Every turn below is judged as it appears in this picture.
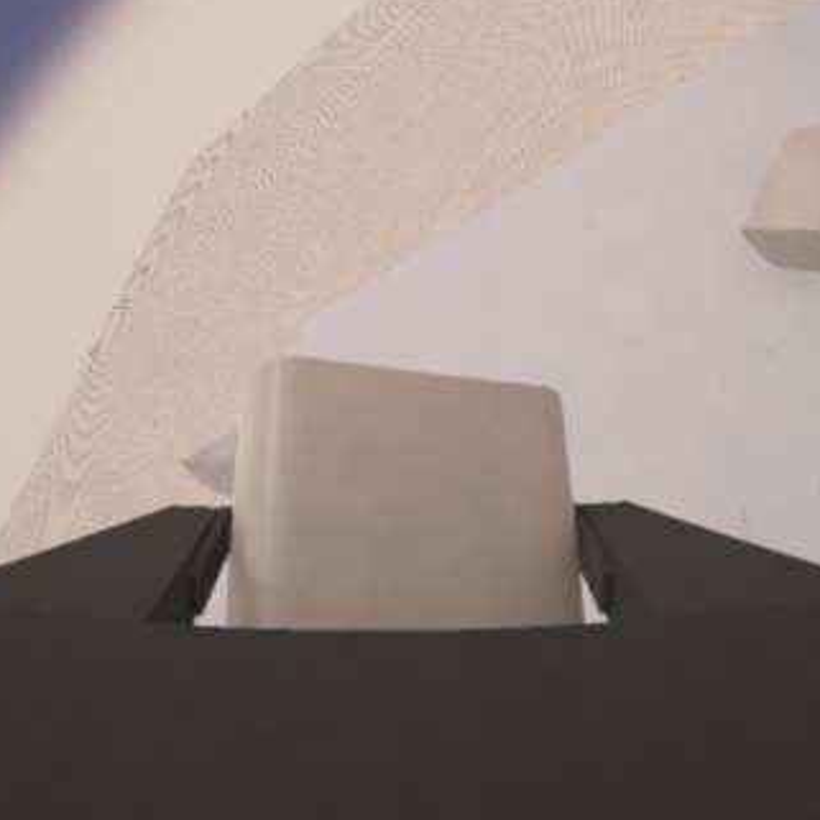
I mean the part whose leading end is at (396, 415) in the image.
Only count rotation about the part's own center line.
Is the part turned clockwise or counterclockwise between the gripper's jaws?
Clockwise

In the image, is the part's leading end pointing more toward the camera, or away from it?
Away
